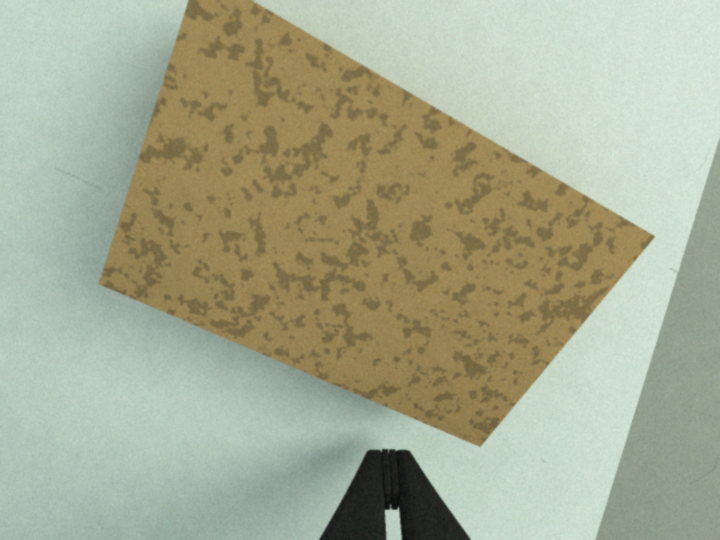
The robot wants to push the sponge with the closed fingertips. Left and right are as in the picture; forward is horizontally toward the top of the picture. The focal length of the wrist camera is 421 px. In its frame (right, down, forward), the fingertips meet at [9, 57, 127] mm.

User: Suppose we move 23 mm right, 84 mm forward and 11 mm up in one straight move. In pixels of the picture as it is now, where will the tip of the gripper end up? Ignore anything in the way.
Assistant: [517, 186]

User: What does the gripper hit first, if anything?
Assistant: The sponge
